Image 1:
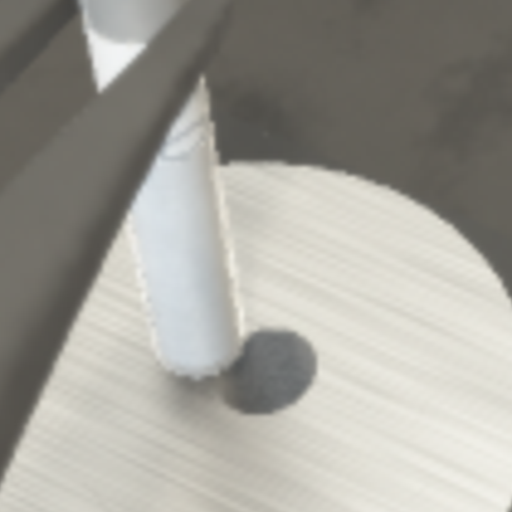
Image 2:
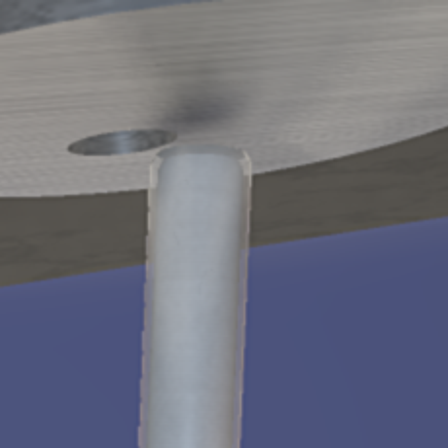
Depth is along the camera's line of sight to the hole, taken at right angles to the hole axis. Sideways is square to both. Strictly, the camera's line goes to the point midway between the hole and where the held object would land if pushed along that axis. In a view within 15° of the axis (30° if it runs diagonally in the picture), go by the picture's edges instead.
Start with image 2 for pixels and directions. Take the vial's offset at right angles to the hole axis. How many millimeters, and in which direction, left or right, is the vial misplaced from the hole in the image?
8.4 mm, right
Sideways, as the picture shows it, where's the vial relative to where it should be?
Too far right
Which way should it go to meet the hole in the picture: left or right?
Left
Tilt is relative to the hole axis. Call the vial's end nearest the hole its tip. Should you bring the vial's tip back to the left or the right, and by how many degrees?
The left, 7°
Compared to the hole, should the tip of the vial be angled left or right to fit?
Left.
